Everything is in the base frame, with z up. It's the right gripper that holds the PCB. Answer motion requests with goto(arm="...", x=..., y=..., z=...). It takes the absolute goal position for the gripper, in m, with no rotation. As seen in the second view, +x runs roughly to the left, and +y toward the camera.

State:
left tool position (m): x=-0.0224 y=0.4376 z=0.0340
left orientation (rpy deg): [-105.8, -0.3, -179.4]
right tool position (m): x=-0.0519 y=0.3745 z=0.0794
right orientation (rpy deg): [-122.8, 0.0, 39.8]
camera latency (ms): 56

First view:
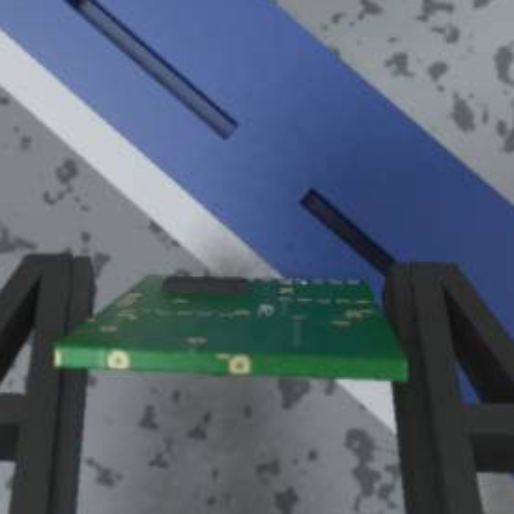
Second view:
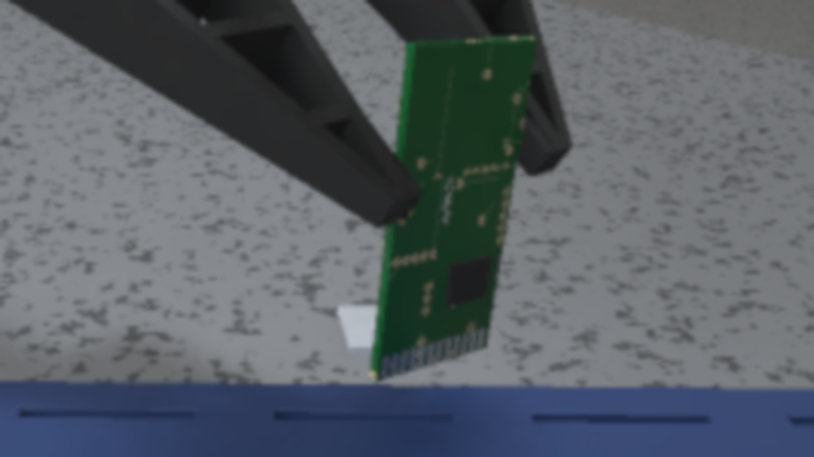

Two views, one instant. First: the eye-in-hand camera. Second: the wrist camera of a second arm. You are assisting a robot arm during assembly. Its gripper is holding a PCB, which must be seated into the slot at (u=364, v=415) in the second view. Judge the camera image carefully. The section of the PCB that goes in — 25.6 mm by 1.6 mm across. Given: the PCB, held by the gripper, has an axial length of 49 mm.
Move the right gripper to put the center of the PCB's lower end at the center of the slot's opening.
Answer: goto(arm="right", x=-0.0409, y=0.3864, z=0.0770)

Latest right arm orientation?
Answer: [-122.8, 0.0, 39.8]

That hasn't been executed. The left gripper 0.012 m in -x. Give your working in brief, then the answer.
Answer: Now at x=-0.0224 y=0.4376 z=0.0340
Move by x=-0.0120 y=0.0000 z=0.0000
x: -0.0224 - 0.0120 = -0.0344
y: 0.4376 + 0.0000 = 0.4376
z: 0.0340 + 0.0000 = 0.0340
Final answer: goto(arm="left", x=-0.0344, y=0.4376, z=0.0340)
